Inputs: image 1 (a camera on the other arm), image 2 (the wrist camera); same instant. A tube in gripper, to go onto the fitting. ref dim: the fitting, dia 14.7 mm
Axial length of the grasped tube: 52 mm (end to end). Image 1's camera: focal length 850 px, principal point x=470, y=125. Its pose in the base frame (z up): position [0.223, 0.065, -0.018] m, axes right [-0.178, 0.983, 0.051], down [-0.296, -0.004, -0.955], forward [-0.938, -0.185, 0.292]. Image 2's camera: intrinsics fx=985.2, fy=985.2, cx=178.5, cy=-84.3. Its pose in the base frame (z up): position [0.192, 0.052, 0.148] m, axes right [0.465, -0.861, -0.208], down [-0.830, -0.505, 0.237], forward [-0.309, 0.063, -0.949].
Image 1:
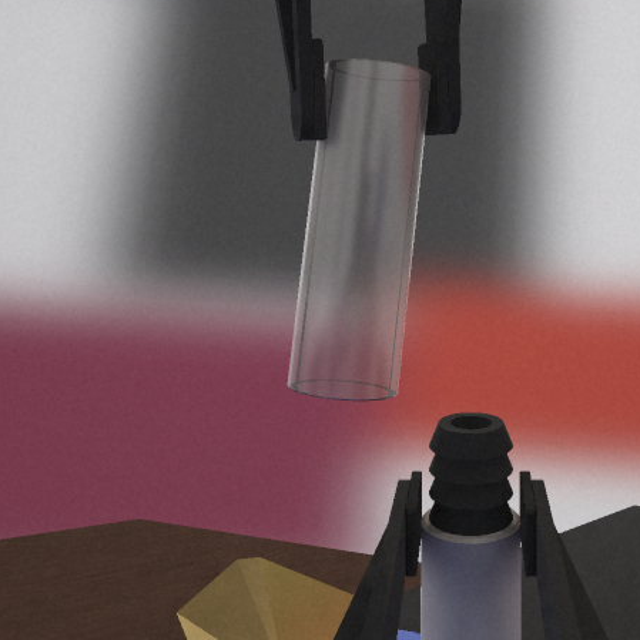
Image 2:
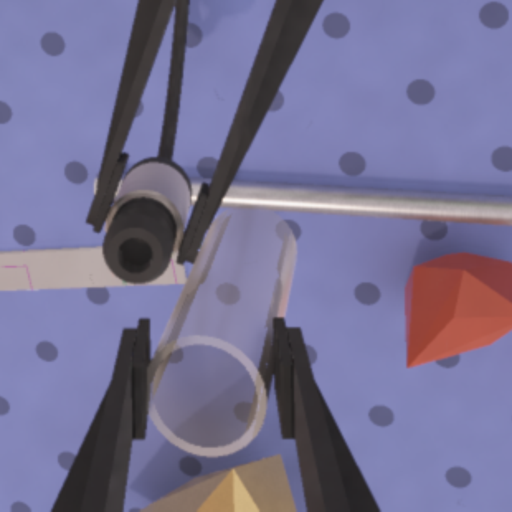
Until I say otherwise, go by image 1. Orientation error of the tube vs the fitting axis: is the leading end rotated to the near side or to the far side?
Near side
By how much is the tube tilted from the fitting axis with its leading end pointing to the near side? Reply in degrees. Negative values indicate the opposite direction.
6
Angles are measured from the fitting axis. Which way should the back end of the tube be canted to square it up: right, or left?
It should be canted left.
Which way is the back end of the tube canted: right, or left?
It's canted right.
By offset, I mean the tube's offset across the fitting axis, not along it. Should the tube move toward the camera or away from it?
away
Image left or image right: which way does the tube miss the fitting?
Image left
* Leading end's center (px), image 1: x=343, y=389
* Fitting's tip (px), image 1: x=471, y=422
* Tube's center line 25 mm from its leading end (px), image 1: x=360, y=233
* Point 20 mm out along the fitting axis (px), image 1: x=471, y=307
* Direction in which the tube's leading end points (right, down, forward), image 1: [-0.10, 0.99, -0.13]
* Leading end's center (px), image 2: x=251, y=248
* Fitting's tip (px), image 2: x=135, y=255
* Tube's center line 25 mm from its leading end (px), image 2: x=232, y=307
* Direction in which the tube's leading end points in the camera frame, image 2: [0.20, -0.07, 0.98]
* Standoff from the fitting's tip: 9.3 mm
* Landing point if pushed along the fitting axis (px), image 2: x=251, y=232
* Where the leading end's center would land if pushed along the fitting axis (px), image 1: x=342, y=448
